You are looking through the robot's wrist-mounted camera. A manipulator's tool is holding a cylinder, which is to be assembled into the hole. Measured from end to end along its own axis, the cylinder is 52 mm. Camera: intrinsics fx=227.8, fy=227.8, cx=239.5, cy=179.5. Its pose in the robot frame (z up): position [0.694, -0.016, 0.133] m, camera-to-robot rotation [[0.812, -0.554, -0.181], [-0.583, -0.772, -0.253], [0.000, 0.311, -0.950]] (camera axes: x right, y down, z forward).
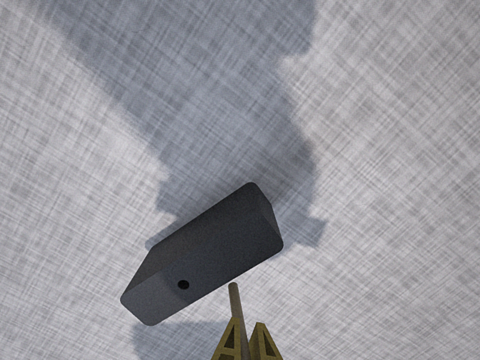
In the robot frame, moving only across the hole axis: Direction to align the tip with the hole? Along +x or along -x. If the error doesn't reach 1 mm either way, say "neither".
-x
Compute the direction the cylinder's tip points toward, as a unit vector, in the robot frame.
[-0.10, 0.12, -0.99]
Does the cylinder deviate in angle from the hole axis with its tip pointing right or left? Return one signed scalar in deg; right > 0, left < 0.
-9
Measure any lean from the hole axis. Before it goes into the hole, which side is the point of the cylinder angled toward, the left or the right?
It's angled toward the left.
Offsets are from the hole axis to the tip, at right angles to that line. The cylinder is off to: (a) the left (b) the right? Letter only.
b
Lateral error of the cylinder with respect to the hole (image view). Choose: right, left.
Right
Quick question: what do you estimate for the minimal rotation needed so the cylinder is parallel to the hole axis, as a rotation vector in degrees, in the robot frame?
[-7, -6, 0]
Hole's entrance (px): (183, 284)
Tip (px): (232, 285)
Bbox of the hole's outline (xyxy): [177, 280, 189, 289]
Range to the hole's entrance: 12.8 cm
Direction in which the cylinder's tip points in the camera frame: [-0.15, -0.34, 0.93]
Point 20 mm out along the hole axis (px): (172, 321)
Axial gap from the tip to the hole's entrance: 0.5 mm
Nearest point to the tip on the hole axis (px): (183, 285)
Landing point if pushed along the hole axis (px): (232, 285)
